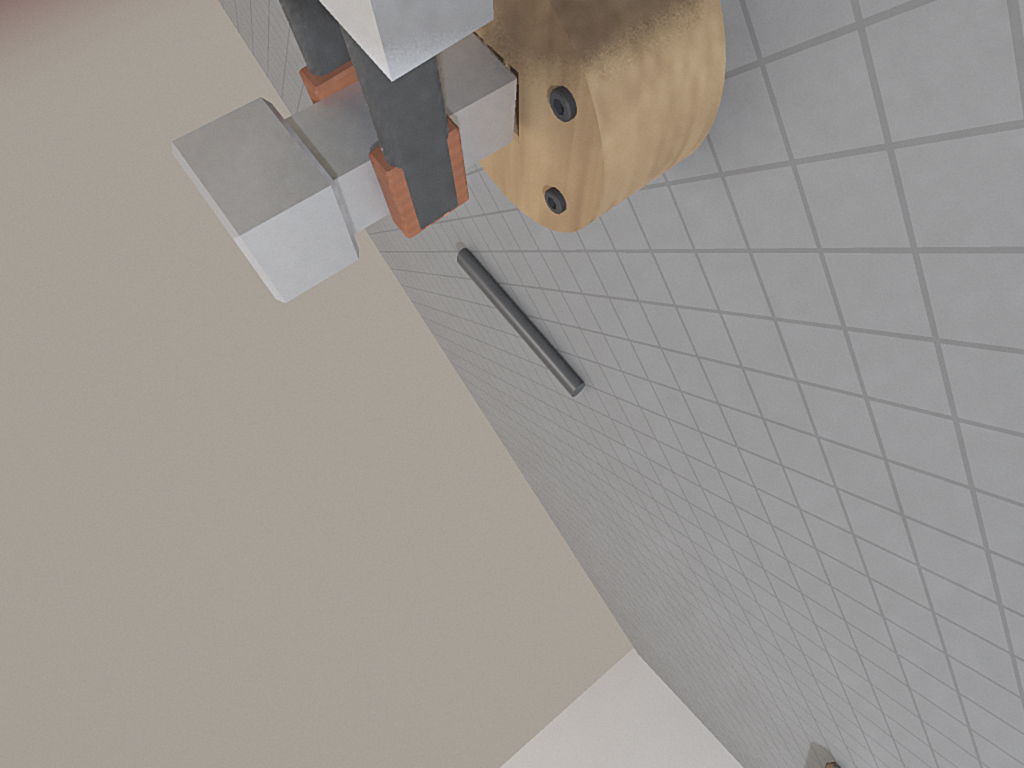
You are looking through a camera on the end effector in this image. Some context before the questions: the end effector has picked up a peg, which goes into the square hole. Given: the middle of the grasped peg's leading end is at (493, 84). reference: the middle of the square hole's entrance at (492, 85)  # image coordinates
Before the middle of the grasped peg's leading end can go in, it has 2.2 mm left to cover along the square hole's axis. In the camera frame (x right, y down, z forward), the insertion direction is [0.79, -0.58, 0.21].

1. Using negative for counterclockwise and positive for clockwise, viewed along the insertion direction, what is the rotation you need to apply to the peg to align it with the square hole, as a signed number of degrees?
-3°
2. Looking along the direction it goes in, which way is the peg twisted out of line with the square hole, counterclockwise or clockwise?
It's twisted 3° clockwise out of line.
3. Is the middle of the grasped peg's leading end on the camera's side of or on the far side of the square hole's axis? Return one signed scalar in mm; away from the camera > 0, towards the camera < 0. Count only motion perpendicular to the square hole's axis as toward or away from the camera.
-5.4
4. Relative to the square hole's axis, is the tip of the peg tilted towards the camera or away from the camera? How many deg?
1° away
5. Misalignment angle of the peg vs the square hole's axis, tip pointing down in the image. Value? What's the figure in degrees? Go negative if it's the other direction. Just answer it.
1
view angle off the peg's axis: 63°
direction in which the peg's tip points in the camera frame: [0.79, -0.56, 0.24]
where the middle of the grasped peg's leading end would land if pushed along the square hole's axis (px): (502, 79)
